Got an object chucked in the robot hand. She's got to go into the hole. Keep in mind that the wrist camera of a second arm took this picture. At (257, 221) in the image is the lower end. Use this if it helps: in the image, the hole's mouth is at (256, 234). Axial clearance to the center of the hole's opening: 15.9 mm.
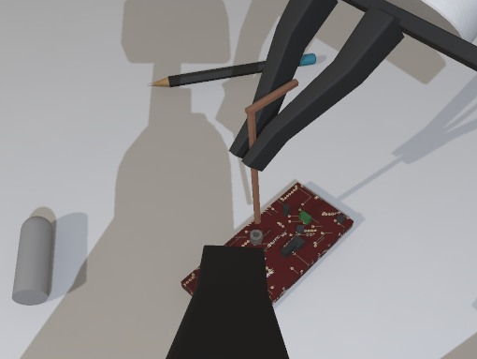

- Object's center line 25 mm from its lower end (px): (255, 192)
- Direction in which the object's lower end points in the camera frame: [0.07, 0.64, 0.77]
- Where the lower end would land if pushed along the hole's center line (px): (257, 237)

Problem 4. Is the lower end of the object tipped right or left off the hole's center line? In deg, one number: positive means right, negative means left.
3

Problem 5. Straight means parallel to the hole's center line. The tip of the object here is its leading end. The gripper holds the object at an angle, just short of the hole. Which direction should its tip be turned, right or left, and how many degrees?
Left, 3 degrees

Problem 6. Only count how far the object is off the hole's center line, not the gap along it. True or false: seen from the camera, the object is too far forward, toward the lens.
True

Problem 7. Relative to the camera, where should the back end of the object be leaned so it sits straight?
Toward the camera

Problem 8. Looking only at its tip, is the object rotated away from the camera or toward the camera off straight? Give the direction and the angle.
Toward the camera, 3°

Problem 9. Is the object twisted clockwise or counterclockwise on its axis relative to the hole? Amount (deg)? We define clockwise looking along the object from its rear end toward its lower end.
Hard to tell from this view: somewhere between 18° clockwise and 26° counterclockwise. I'd look again from closer, or from another side.
